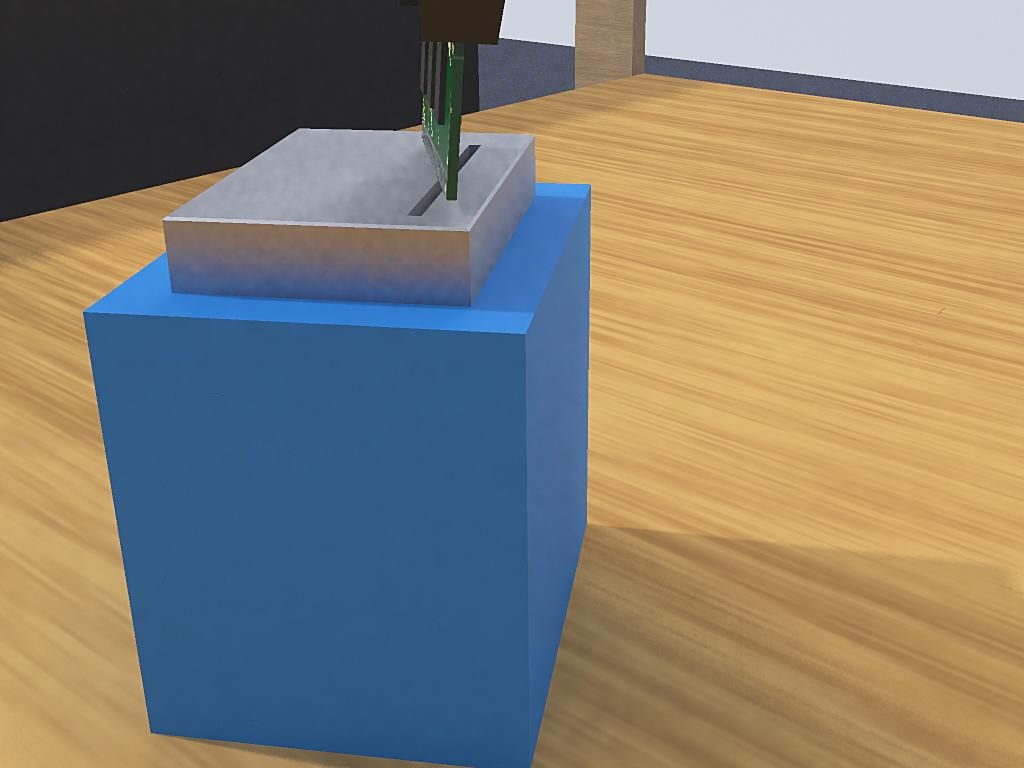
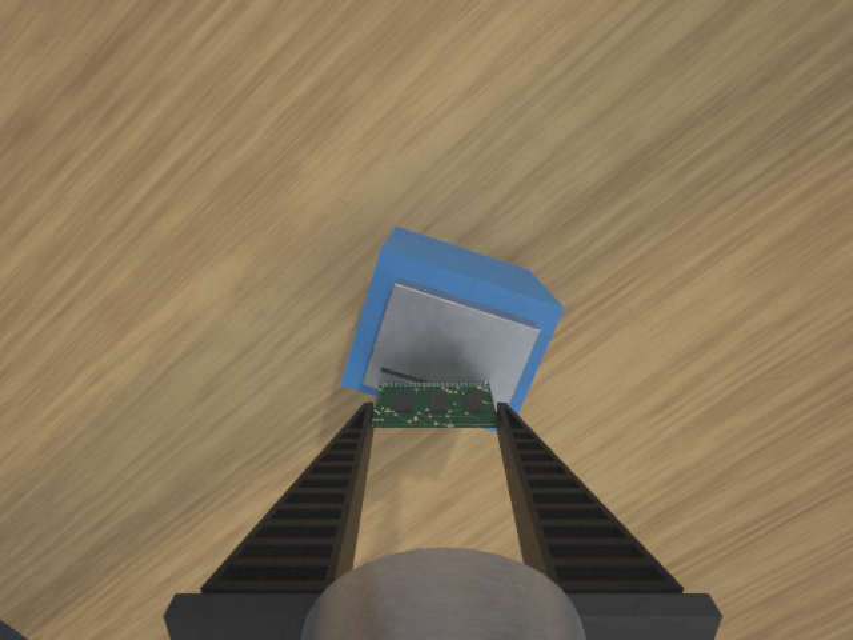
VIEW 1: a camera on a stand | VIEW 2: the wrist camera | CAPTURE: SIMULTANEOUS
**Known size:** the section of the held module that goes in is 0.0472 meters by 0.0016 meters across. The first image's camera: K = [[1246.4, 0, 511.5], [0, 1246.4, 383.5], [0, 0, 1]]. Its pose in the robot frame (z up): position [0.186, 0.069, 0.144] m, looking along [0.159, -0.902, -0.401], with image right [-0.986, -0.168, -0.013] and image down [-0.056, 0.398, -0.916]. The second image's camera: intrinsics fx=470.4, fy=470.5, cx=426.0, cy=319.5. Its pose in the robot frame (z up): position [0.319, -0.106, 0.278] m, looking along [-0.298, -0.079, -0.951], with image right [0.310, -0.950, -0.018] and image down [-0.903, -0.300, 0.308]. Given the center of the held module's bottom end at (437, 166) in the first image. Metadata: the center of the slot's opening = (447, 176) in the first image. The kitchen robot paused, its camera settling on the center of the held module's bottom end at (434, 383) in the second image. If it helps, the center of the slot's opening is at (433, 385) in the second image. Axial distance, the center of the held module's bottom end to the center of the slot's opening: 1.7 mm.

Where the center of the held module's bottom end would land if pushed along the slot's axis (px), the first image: (437, 176)
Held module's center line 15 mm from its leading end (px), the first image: (441, 76)
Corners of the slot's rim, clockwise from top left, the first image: (469, 144), (481, 145), (421, 216), (406, 215)
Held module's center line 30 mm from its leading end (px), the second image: (435, 424)
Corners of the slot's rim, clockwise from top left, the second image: (381, 367), (485, 398), (483, 403), (379, 371)
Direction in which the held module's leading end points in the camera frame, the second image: [0.00, -0.39, 0.92]

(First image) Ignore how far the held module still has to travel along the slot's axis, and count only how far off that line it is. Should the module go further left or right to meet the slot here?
right

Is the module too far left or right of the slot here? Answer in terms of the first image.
left

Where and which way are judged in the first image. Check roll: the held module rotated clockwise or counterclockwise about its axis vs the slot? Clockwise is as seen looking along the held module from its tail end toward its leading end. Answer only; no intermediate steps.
Counterclockwise

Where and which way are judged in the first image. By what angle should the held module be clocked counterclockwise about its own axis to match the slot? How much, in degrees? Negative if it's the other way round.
-18

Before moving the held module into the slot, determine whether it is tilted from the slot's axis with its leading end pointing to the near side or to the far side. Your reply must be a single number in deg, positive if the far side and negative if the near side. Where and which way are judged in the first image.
-1
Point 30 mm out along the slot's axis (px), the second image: (432, 420)
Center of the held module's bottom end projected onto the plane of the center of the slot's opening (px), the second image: (434, 381)

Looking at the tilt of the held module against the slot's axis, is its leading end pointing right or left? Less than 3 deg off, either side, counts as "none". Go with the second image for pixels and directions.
none

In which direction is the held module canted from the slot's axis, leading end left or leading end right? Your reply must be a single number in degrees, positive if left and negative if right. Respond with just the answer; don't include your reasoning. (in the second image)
1
